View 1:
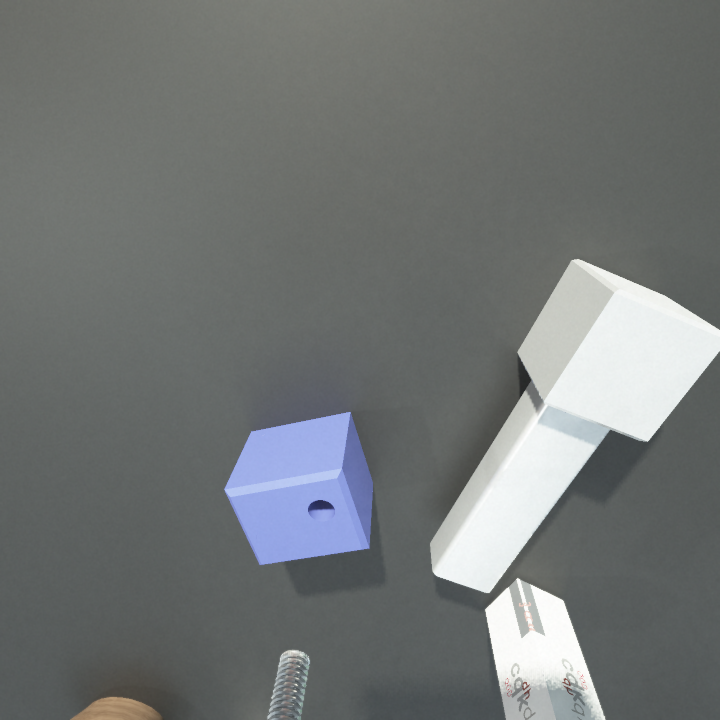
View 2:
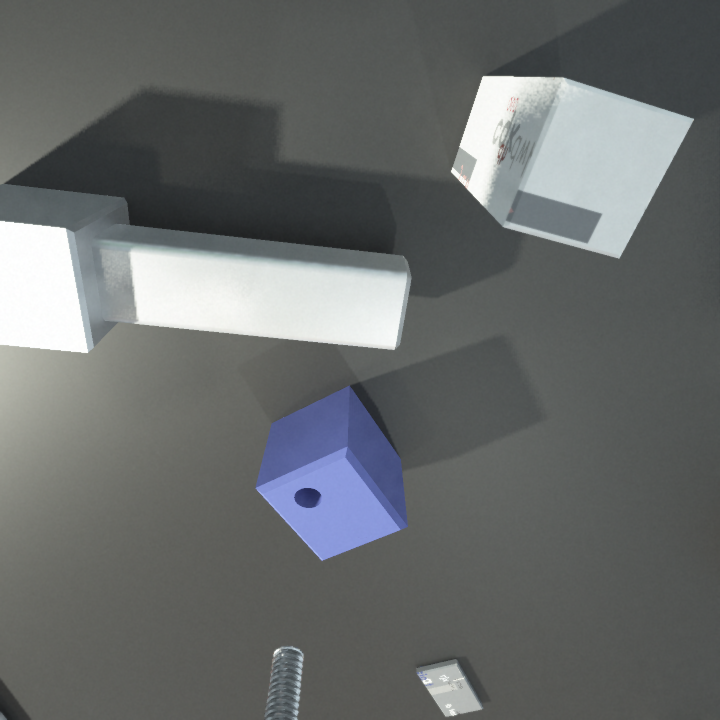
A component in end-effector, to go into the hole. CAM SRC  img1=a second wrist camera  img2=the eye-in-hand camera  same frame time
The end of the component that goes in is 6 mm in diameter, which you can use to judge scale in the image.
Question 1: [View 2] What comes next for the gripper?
It's lined up and straight, so slide it straight in.
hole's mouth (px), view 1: [321, 510]
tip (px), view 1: [295, 658]
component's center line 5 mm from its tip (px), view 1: [290, 684]
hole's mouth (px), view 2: [308, 498]
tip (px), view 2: [288, 653]
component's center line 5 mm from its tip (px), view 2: [285, 681]
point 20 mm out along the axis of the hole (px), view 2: [300, 562]
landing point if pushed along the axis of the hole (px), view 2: [308, 497]
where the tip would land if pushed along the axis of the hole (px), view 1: [322, 511]
